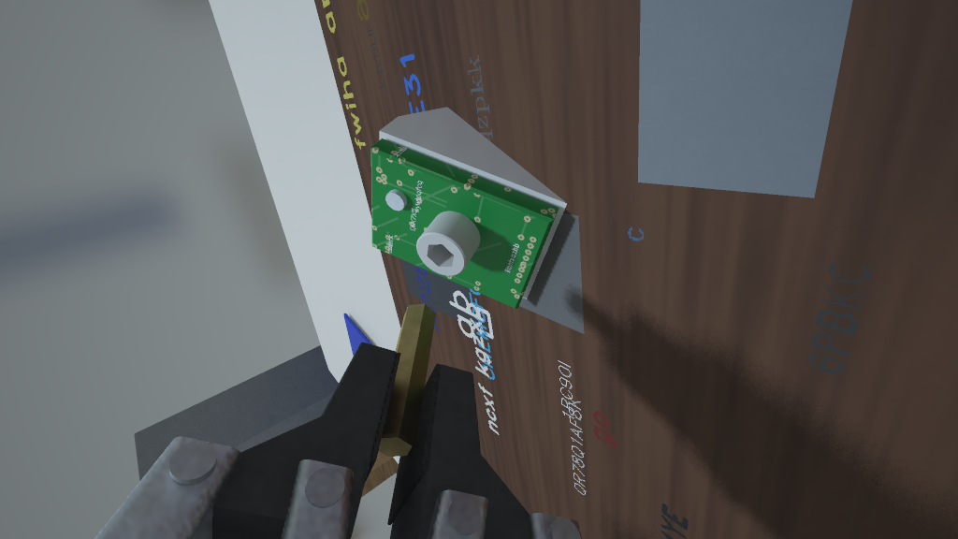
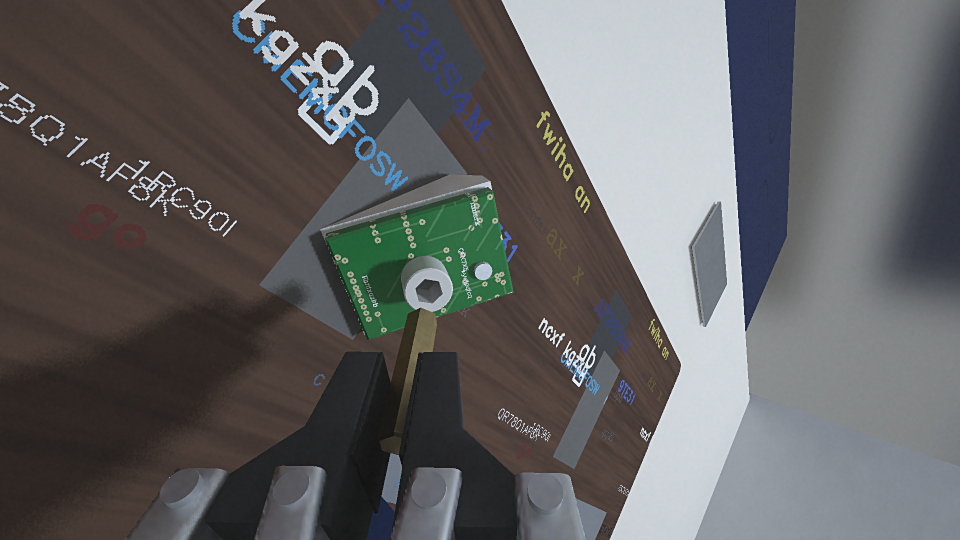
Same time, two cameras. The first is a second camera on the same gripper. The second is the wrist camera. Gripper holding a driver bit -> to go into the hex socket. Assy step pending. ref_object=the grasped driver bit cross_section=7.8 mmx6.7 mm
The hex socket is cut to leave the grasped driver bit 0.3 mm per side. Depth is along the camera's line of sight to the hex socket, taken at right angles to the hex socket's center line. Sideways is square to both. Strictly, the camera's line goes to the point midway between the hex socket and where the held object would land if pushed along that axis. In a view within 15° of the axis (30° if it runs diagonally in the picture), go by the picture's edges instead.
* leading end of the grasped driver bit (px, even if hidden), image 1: [420, 313]
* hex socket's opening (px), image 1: [440, 255]
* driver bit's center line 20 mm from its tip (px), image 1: [405, 384]
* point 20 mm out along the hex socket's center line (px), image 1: [402, 309]
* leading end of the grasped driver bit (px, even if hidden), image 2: [422, 317]
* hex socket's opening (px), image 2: [428, 291]
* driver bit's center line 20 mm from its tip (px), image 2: [409, 385]
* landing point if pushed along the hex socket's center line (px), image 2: [415, 288]
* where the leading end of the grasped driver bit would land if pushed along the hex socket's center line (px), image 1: [450, 267]

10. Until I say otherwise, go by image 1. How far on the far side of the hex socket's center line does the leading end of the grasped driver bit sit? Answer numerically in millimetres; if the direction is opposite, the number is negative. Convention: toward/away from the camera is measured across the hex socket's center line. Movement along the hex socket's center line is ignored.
1.3

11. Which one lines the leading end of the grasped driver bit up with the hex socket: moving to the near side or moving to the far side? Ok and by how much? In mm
1.3 mm to the near side

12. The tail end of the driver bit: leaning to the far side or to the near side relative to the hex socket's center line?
near side

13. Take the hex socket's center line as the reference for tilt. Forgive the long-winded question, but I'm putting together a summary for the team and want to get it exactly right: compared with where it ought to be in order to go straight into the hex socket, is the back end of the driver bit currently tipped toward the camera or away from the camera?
Toward

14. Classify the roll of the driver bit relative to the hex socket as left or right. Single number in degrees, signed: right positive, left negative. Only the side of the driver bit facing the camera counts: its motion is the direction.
10

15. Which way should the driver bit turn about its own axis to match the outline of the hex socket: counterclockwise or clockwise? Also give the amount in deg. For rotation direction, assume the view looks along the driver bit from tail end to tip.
10° counterclockwise

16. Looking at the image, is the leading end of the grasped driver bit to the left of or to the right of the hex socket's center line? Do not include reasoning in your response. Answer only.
right

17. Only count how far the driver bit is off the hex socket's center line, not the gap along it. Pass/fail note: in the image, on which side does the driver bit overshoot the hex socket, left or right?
Right

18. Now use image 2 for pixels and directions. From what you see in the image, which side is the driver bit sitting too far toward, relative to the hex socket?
The left

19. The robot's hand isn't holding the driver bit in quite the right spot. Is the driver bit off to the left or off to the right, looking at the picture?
It's off to the left.
